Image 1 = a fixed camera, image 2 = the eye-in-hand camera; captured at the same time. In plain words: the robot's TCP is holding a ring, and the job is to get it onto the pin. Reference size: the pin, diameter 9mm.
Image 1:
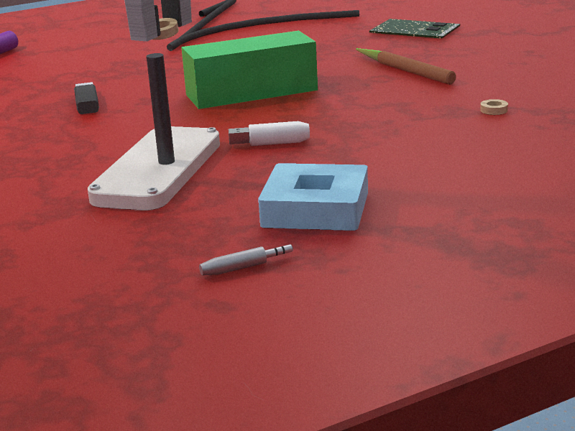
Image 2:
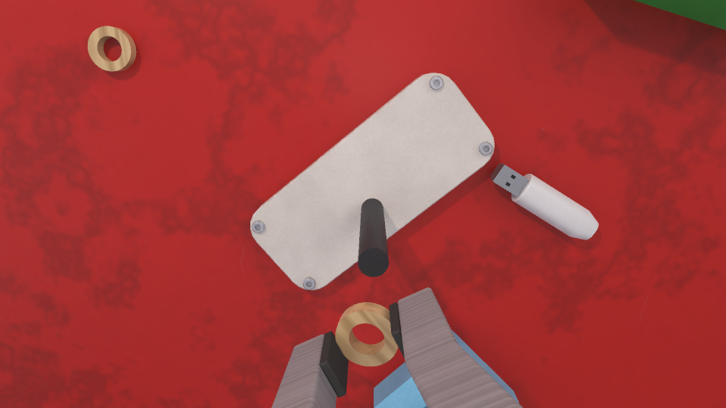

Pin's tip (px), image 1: (154, 55)
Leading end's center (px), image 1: (162, 33)
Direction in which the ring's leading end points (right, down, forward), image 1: [0.13, 0.83, 0.54]
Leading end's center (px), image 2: (369, 329)
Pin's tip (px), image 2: (373, 262)
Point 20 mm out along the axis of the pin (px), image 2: (374, 291)
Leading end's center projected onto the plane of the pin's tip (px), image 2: (369, 305)
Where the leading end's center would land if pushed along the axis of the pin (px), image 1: (165, 60)

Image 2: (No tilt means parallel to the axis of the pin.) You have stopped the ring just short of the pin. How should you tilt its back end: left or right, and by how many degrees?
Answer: Right, 9°

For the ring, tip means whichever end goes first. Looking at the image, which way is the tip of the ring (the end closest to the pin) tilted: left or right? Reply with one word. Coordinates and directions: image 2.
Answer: right

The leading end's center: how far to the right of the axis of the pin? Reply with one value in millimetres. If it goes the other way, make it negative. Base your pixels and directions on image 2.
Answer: -1

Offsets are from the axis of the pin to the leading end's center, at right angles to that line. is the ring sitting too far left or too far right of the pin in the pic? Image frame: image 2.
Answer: too far left

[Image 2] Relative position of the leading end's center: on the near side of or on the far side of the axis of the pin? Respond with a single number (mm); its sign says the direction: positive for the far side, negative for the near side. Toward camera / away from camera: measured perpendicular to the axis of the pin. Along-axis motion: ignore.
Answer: 13

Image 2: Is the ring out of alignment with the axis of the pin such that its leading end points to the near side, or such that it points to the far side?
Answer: Near side

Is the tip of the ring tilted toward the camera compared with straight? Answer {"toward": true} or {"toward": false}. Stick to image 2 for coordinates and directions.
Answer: {"toward": true}

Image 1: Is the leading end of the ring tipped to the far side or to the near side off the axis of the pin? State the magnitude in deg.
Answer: 8 deg to the far side

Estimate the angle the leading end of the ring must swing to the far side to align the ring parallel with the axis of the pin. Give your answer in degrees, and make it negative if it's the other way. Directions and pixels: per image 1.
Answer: -8
